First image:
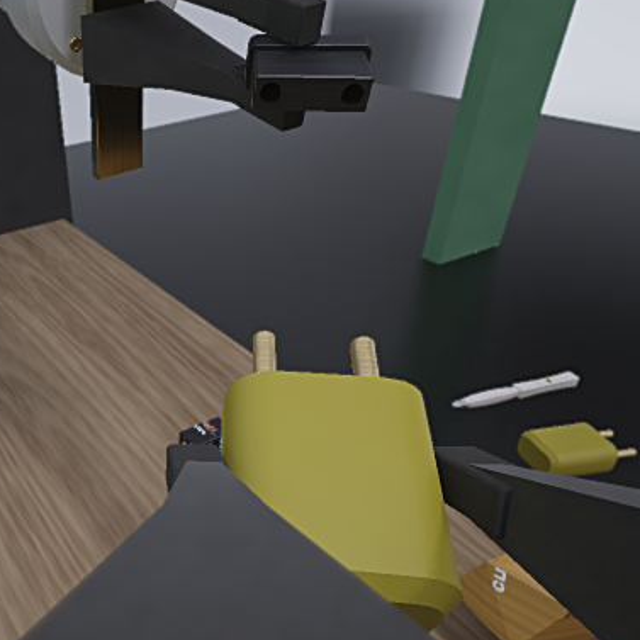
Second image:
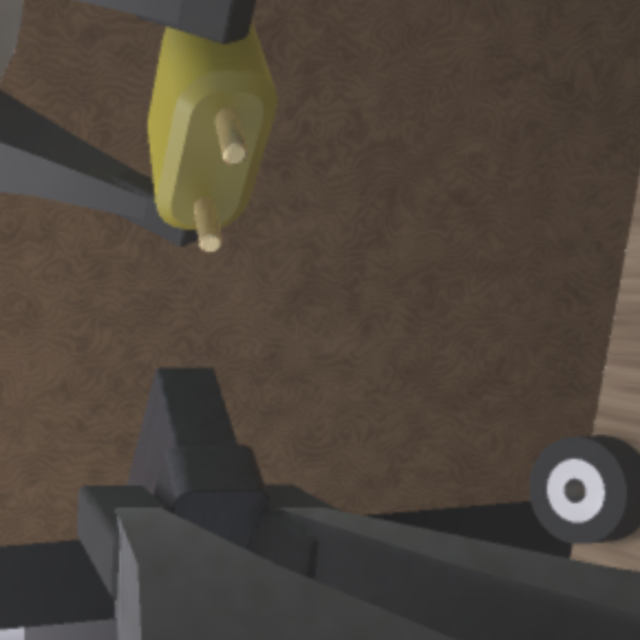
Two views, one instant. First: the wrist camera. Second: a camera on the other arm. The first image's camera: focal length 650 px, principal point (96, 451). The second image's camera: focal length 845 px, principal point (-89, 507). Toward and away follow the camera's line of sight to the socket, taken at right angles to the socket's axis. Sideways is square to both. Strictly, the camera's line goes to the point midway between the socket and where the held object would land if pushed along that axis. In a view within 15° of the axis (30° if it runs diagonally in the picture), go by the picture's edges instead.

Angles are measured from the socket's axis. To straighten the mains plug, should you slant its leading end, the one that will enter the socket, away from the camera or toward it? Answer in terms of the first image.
away
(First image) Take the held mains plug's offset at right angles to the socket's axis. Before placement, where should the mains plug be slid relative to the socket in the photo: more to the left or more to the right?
It should be slid more to the right.
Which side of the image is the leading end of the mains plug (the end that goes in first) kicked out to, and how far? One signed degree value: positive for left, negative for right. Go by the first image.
-2°
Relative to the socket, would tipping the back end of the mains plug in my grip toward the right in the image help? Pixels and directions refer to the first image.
Yes
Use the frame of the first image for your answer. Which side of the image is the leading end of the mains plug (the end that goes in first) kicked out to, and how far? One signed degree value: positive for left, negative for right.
-2°
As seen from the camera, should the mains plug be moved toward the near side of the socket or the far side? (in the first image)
near
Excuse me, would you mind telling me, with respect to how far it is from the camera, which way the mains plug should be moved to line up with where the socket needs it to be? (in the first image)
Nearer the camera
